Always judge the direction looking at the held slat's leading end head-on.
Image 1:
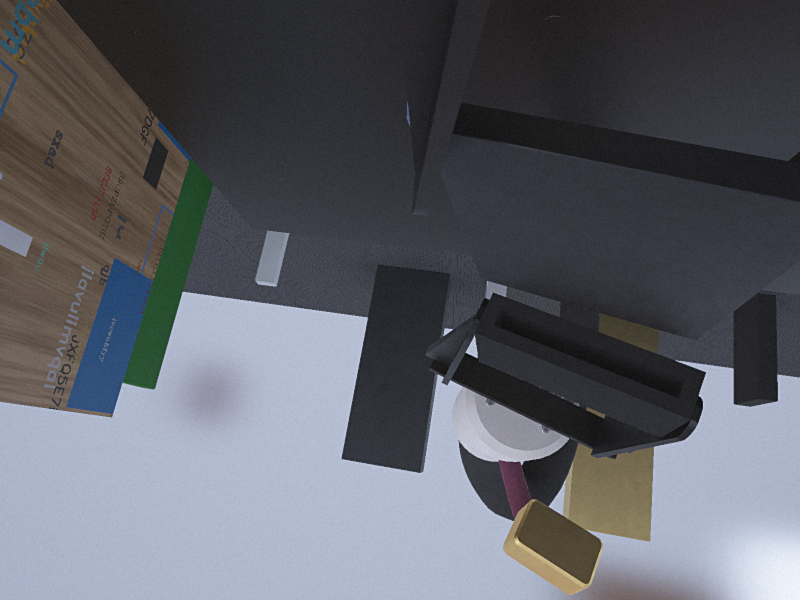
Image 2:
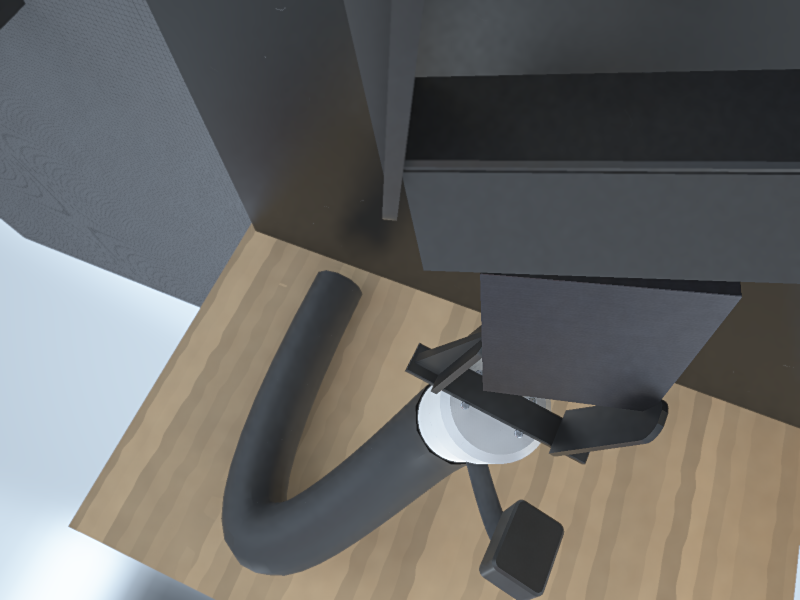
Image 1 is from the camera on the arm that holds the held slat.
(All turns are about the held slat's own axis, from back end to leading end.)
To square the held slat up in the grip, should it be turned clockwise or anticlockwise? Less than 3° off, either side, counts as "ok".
clockwise
